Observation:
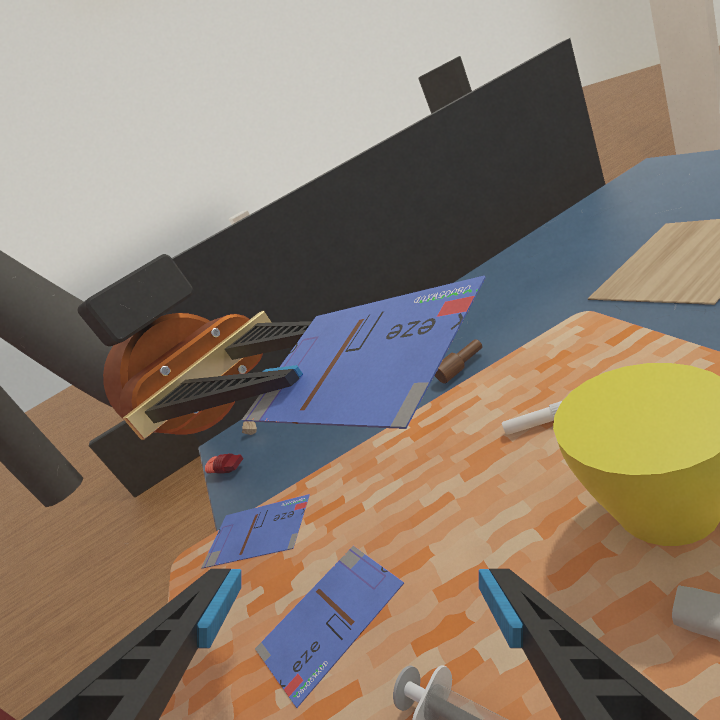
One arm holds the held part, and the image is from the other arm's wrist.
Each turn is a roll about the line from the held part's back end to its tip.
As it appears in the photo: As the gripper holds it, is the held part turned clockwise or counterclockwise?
Counterclockwise
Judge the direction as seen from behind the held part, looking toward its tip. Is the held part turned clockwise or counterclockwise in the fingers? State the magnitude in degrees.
Clockwise, 12.4°
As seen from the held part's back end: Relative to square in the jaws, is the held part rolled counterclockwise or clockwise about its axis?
Clockwise
